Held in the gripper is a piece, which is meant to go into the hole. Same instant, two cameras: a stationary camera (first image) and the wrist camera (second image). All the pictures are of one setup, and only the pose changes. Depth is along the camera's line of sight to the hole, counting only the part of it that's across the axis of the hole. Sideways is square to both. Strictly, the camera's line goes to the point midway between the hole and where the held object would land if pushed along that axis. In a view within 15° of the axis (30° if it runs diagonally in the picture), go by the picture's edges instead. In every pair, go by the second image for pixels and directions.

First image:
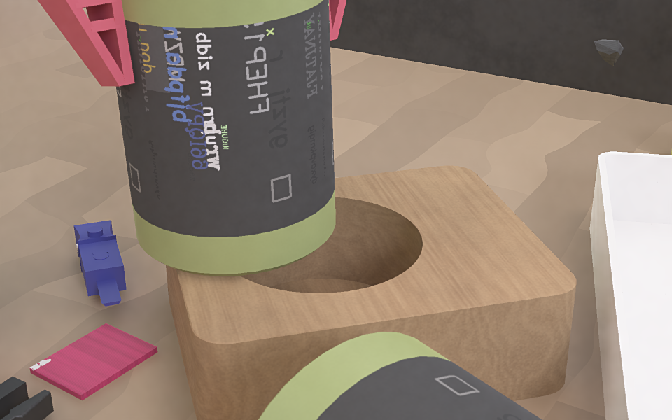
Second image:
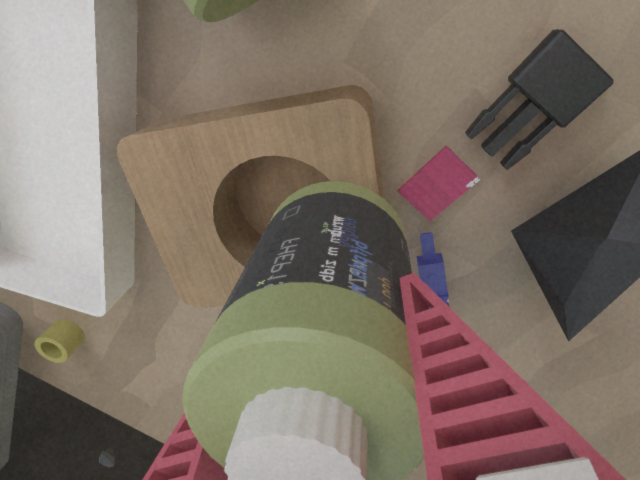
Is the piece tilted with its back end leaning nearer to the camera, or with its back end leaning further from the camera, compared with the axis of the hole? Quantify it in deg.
nearer, 1.5 degrees

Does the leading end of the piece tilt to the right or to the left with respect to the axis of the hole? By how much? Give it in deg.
left, 1.1 degrees

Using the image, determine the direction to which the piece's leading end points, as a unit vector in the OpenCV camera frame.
[0.12, -0.47, 0.87]

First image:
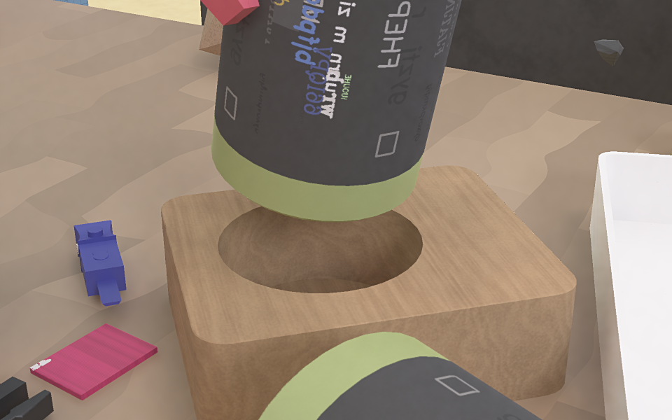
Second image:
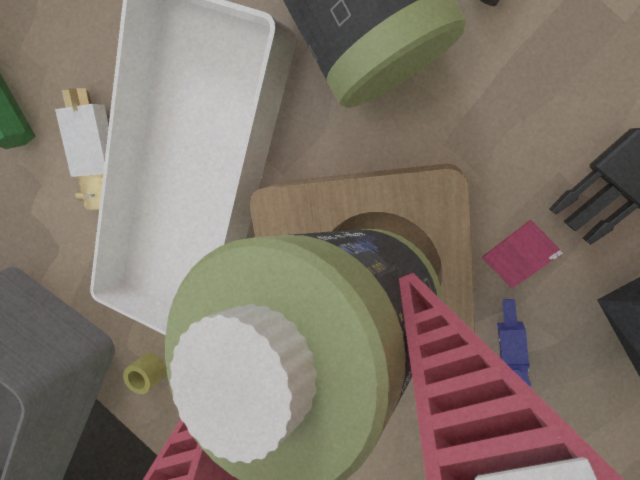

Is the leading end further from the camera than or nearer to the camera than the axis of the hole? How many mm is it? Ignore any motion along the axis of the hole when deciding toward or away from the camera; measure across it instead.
further, 2.5 mm

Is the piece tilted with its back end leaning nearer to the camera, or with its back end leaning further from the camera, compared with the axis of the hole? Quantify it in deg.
nearer, 7.9 degrees

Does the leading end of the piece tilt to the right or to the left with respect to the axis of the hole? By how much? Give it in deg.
right, 11.1 degrees

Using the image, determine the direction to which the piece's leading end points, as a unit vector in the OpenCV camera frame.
[0.41, -0.05, 0.91]

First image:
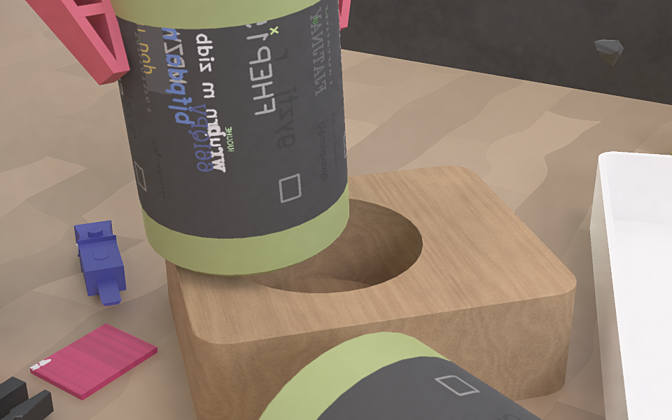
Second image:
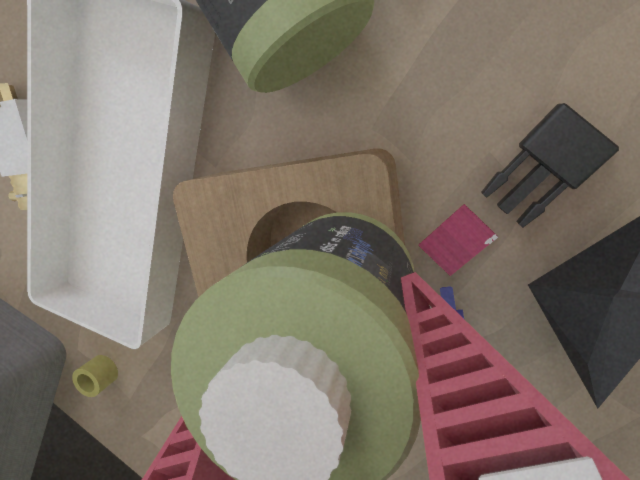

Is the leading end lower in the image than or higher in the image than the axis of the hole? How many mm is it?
lower, 2.0 mm

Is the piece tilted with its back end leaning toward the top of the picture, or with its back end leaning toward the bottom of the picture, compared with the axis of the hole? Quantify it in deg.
up, 5.0 degrees

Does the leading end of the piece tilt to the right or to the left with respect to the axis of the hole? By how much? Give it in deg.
left, 3.4 degrees

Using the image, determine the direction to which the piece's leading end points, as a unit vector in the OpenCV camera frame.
[0.22, -0.20, 0.96]
